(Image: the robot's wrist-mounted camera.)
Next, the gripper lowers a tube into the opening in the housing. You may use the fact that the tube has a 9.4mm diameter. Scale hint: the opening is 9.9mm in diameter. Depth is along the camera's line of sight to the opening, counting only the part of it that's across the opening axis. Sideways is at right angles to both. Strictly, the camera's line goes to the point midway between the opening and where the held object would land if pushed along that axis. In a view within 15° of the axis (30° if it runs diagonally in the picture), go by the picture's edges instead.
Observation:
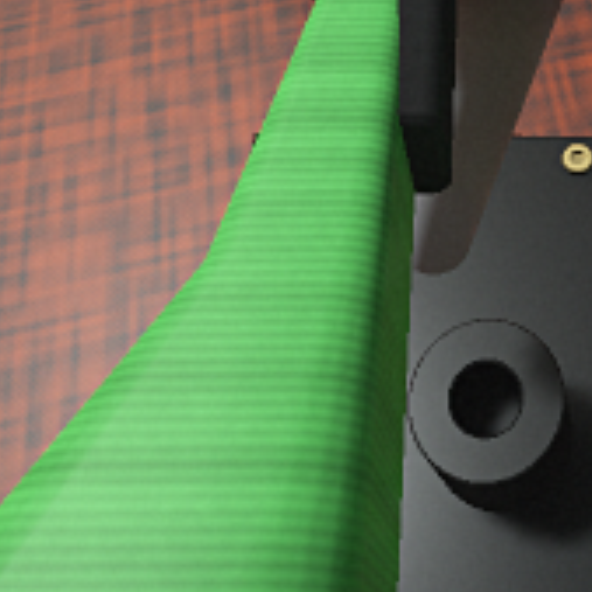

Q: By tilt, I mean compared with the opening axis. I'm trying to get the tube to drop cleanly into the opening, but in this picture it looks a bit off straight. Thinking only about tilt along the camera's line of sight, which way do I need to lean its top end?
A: Away from the camera

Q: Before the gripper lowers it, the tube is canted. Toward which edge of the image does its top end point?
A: Right

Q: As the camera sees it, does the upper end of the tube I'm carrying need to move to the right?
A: No

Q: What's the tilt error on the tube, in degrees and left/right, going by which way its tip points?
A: 13° left

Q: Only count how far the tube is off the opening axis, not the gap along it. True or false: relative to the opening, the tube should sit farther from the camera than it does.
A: False
